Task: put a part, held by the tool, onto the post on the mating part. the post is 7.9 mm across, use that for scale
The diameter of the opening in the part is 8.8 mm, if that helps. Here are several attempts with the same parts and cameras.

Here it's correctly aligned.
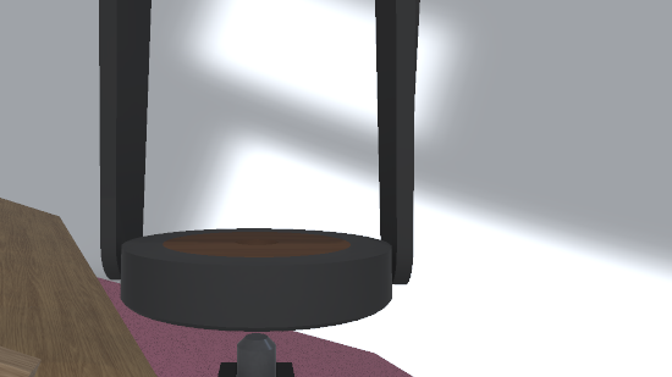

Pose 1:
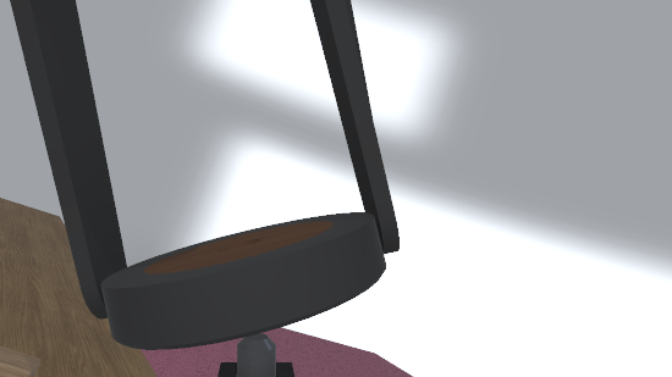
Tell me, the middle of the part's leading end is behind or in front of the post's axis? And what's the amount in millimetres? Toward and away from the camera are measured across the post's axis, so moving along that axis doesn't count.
3.3 mm in front
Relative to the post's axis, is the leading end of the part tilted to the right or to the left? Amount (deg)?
13.6° right
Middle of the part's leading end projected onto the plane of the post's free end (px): (251, 342)

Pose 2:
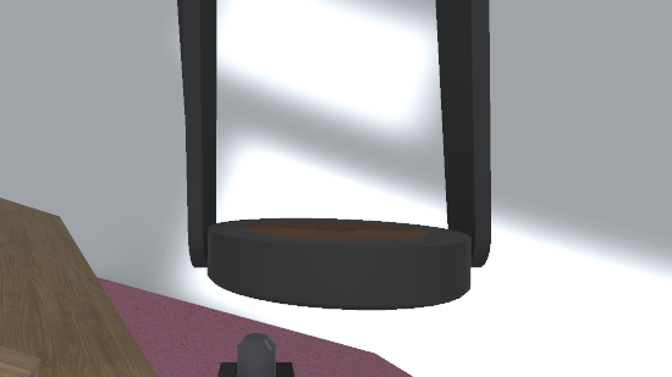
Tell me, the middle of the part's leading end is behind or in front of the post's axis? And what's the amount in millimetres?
4.9 mm behind
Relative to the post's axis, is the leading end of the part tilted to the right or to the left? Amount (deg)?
1.0° left
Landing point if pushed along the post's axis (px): (334, 331)

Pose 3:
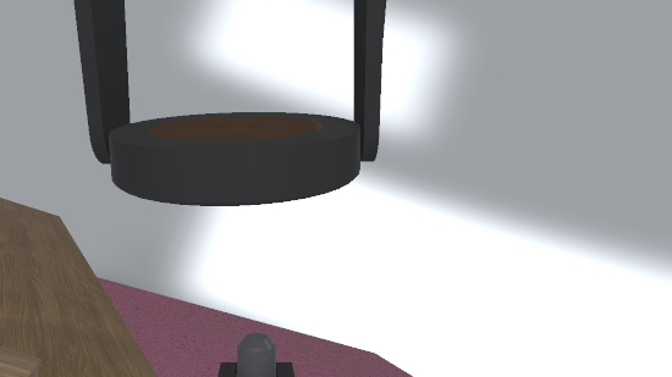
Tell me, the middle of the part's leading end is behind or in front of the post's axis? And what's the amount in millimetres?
7.9 mm behind
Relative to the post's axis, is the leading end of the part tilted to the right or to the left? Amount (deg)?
1.9° right
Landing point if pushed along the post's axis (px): (236, 325)

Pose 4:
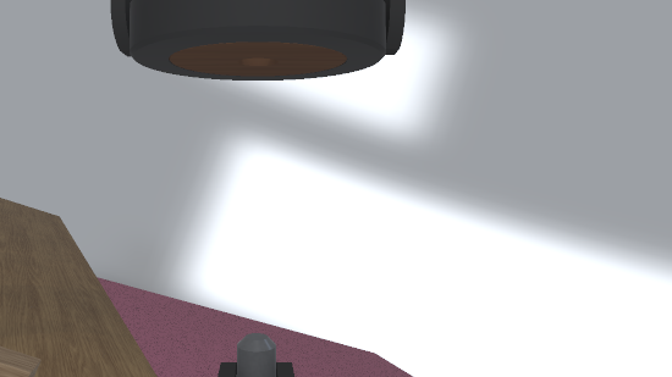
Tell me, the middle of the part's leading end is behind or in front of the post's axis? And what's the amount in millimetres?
2.4 mm behind
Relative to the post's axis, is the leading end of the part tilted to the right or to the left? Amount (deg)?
0.4° right
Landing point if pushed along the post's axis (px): (256, 332)

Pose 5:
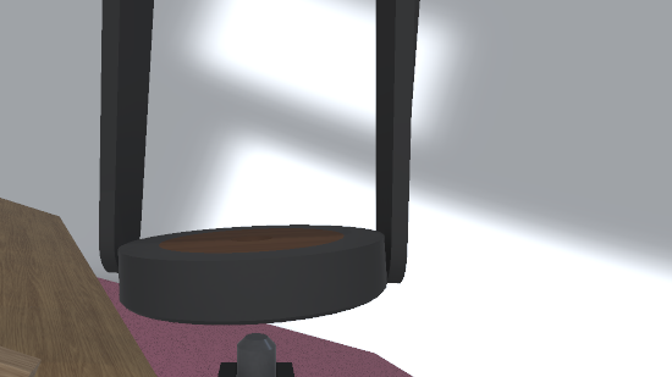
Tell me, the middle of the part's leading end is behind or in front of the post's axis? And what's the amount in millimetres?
1.4 mm behind
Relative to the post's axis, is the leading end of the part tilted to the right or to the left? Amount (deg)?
2.9° right
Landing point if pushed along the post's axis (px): (253, 334)

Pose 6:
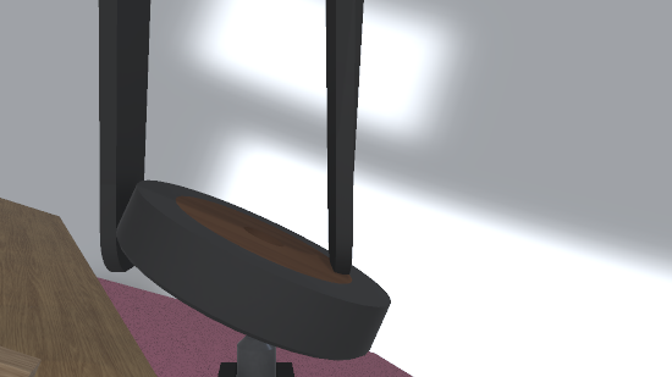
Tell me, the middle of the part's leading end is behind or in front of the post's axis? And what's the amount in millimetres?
2.4 mm in front
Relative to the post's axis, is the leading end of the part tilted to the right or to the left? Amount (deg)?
24.1° left
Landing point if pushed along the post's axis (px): (242, 340)

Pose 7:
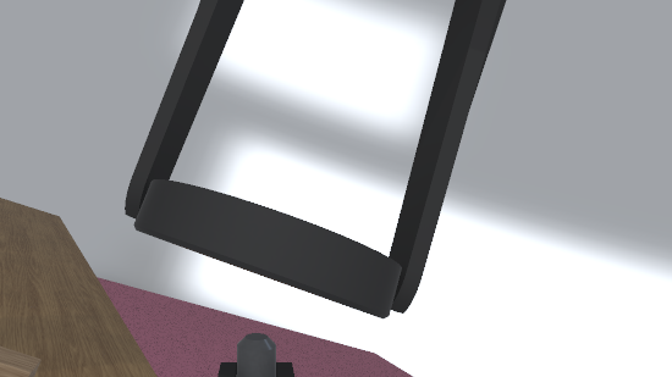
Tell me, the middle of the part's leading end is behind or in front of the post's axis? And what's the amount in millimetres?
0.2 mm behind
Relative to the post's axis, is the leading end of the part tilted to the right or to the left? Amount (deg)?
19.0° left
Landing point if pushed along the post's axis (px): (257, 336)
